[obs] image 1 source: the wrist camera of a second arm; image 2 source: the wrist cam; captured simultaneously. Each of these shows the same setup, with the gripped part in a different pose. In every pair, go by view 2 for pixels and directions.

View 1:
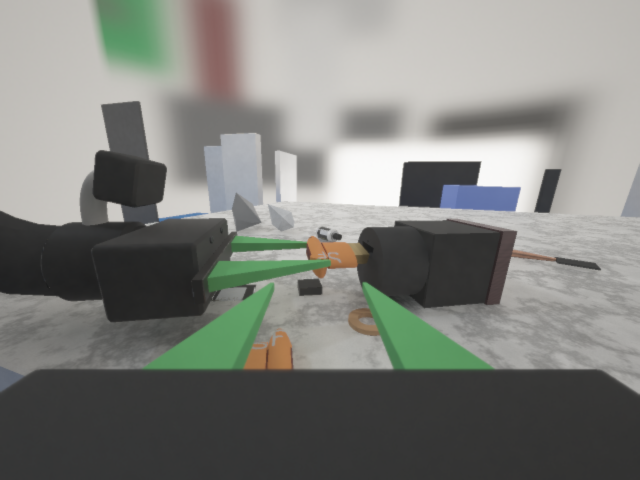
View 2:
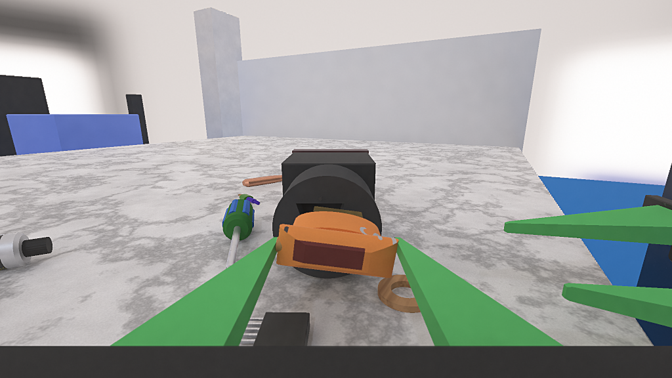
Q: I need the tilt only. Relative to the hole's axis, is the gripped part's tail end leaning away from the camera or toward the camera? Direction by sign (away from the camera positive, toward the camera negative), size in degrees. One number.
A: 0

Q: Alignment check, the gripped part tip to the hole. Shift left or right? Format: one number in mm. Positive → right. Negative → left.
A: -9.4

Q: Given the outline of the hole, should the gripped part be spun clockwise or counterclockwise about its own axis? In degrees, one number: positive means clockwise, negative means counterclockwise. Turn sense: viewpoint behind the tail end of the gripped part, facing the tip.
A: -8
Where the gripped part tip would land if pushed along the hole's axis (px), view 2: x=336, y=213
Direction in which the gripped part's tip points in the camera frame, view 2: [0.00, -0.25, 0.97]

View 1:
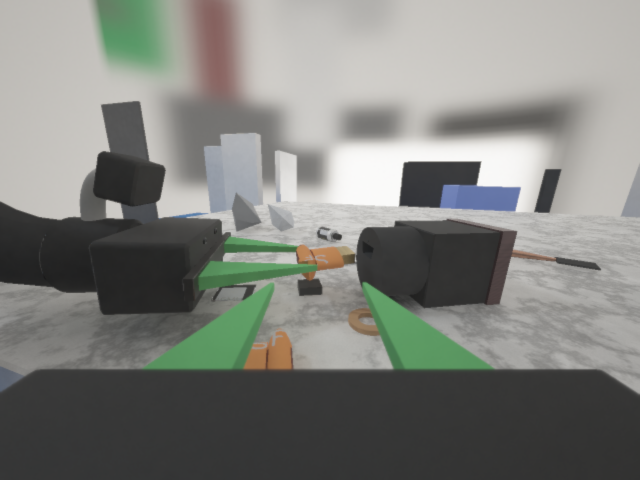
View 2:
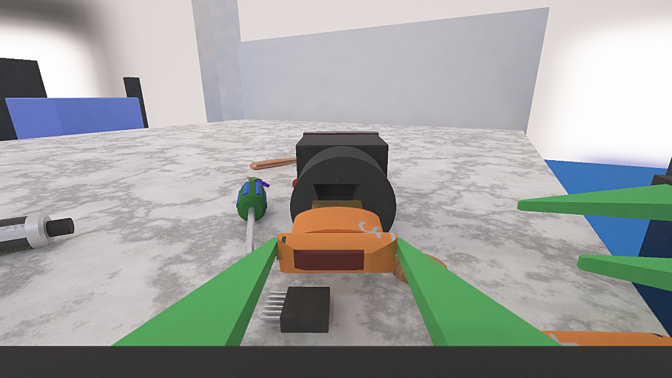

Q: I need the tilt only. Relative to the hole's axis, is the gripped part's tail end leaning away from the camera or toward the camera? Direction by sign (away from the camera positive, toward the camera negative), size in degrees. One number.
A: 5

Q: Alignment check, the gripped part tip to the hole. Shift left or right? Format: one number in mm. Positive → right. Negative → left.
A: 0.0

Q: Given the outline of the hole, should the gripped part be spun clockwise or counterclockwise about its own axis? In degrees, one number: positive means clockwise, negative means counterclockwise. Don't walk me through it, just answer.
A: 0
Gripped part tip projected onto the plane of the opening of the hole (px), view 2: x=336, y=199
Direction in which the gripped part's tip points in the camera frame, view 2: [0.00, -0.39, 0.92]

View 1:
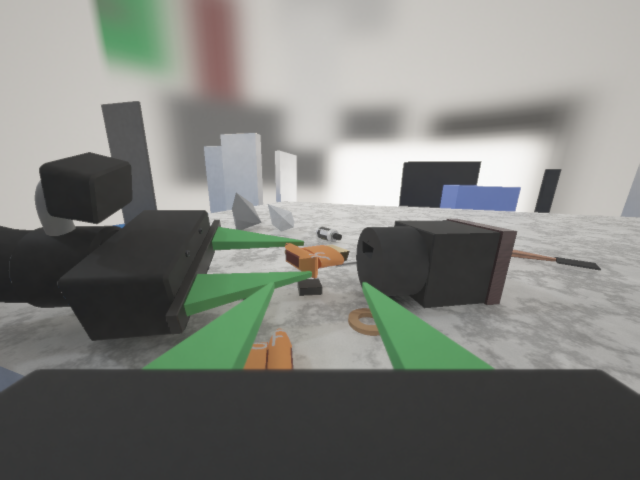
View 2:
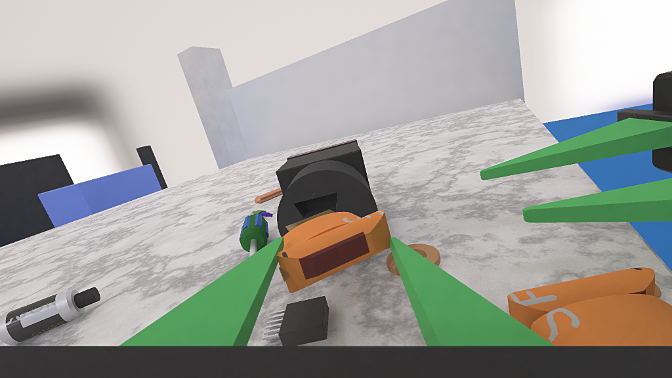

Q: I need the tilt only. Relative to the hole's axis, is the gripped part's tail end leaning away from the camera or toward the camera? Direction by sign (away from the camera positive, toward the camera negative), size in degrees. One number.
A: -11

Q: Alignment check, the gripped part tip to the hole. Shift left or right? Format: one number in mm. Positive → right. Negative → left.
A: 1.8

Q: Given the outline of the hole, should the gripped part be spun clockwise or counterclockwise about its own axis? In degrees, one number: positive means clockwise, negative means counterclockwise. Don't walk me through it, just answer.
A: 1
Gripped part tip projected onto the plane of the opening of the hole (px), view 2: x=313, y=211
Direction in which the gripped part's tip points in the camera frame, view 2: [-0.36, -0.13, 0.93]

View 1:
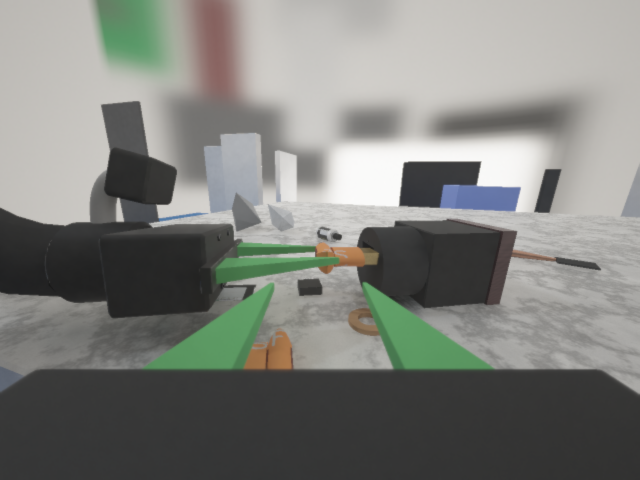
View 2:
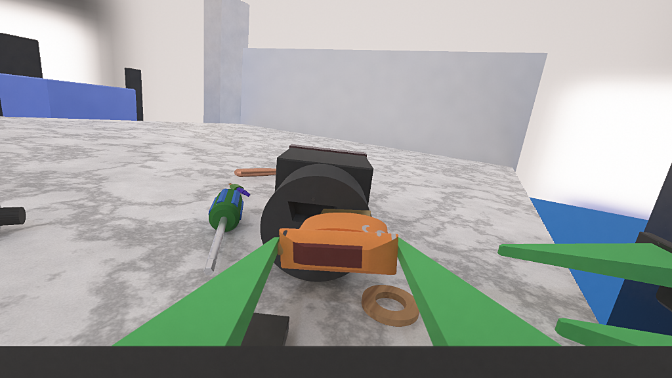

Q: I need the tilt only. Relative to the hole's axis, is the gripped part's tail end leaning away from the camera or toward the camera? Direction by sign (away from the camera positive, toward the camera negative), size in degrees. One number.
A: 0

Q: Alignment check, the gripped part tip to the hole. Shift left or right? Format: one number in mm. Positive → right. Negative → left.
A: -19.5

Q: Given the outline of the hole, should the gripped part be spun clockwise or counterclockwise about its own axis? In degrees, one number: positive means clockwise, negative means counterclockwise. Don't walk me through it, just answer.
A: 7
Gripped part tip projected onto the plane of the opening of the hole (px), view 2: x=346, y=216
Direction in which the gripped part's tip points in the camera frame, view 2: [0.12, -0.24, 0.96]
